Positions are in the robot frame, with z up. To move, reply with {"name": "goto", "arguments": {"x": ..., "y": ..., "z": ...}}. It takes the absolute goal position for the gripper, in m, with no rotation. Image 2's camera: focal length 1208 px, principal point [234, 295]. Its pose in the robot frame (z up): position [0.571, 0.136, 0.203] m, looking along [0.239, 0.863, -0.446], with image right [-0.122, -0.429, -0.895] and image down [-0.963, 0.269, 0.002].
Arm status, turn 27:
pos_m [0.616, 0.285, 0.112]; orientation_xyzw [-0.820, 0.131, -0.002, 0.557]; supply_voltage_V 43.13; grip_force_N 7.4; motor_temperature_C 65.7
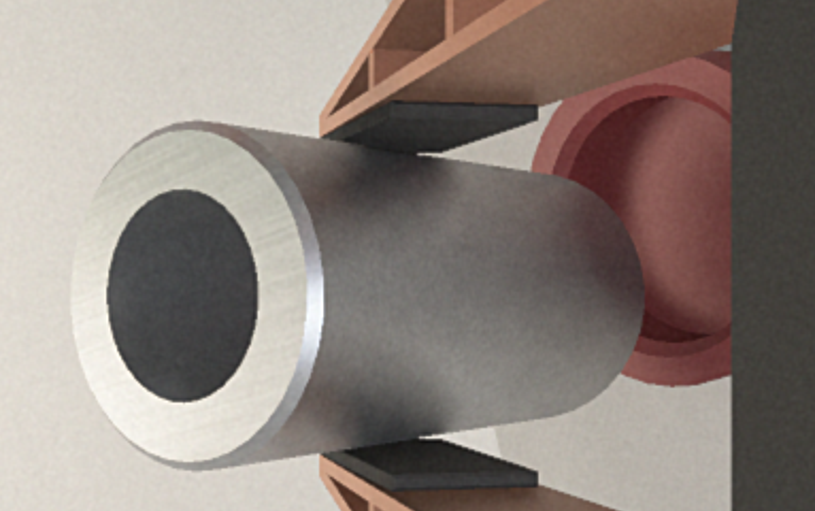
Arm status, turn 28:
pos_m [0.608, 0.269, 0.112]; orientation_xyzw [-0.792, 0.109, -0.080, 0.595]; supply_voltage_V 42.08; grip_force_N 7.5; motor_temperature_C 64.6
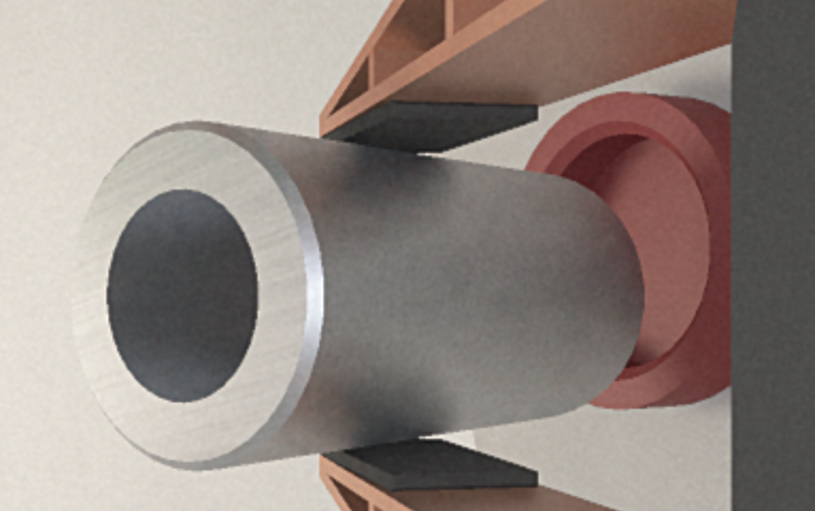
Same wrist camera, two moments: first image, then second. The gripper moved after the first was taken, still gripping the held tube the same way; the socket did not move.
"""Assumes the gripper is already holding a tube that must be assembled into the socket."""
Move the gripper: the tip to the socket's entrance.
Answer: {"name": "goto", "arguments": {"x": 0.616, "y": 0.269, "z": 0.093}}
